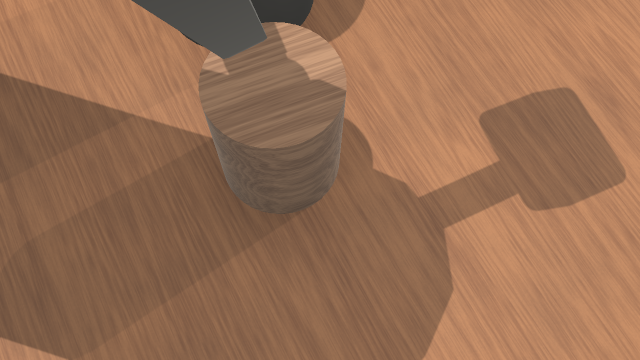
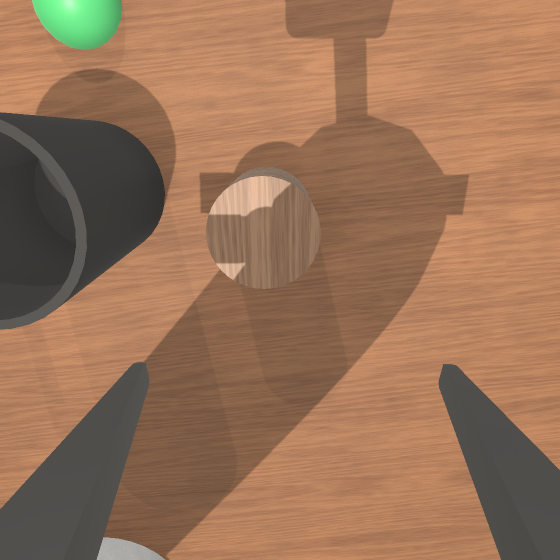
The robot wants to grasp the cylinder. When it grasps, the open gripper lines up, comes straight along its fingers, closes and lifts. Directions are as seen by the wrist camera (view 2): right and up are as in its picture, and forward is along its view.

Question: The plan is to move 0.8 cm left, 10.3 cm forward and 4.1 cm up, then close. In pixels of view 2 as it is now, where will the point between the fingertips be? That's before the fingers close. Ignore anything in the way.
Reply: [270, 241]

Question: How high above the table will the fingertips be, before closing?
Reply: 3.6 cm

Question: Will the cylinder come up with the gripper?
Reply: Yes

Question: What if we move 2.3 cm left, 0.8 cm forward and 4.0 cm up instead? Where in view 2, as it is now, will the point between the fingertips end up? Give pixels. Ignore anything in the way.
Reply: [206, 214]

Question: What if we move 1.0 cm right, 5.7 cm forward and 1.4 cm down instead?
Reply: [316, 377]

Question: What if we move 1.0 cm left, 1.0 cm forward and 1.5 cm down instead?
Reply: [256, 421]

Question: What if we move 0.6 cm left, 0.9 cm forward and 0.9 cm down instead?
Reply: [270, 399]
